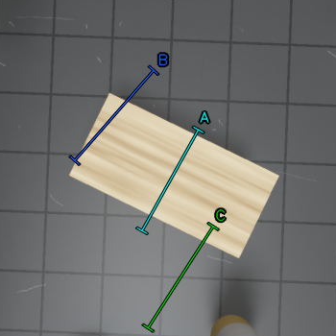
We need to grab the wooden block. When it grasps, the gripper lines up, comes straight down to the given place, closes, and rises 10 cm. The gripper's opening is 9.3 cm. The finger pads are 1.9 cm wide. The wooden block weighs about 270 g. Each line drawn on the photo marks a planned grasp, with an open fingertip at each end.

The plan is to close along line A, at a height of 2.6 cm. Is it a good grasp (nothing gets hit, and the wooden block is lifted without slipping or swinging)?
Yes
